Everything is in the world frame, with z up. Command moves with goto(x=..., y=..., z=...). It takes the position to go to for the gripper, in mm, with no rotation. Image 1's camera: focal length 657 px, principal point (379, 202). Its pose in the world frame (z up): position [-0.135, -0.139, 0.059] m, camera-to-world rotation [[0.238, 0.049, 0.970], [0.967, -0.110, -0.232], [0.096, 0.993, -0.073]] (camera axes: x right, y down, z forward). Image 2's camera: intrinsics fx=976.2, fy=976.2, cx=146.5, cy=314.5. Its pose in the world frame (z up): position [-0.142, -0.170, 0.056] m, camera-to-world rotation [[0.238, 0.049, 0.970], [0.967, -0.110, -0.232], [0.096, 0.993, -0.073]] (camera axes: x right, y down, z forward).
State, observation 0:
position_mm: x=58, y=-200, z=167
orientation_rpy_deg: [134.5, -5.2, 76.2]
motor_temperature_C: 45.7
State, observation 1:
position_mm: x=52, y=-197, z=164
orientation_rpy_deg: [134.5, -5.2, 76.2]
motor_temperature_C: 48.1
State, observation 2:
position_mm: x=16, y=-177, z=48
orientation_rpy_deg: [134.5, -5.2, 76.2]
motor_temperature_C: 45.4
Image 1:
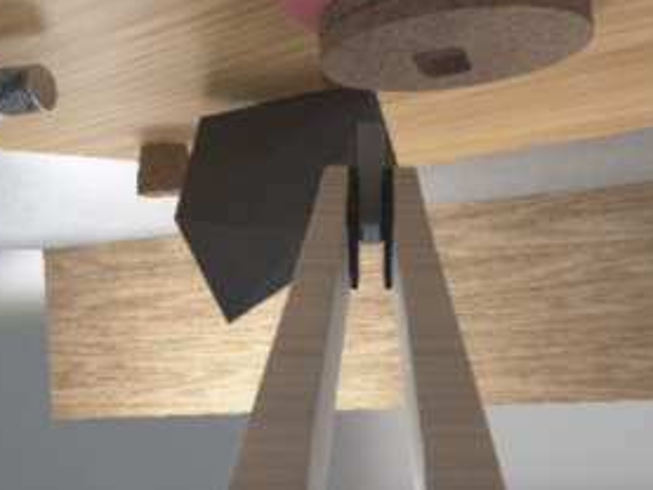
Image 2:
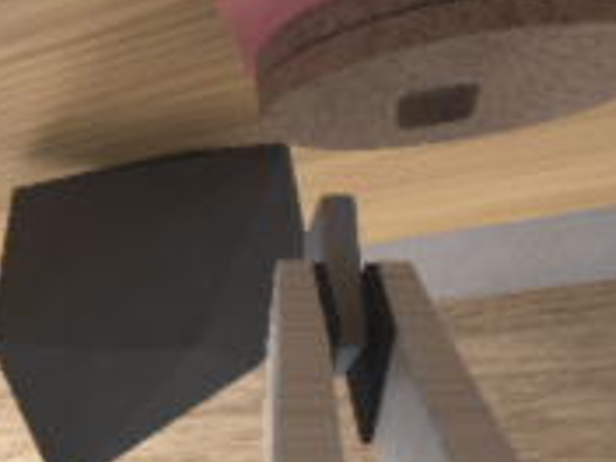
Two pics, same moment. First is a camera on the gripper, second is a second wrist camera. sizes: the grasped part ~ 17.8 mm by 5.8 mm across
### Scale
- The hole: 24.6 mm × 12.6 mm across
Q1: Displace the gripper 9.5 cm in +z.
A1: goto(x=16, y=-177, z=143)
